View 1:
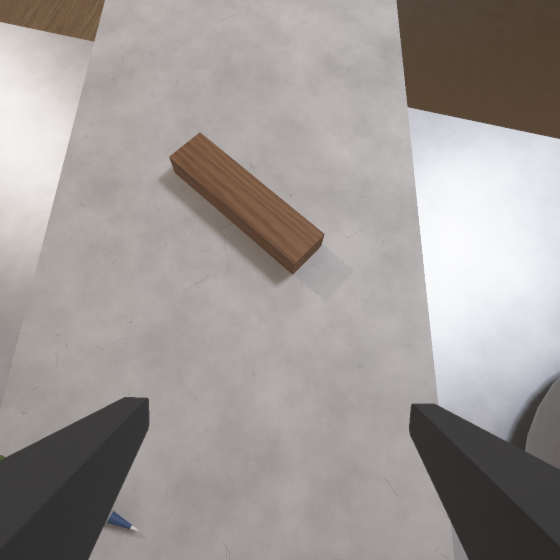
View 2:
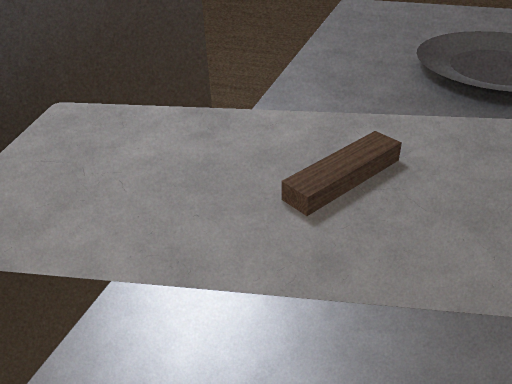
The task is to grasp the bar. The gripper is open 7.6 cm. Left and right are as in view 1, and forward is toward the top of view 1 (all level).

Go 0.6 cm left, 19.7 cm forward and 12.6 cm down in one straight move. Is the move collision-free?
Yes
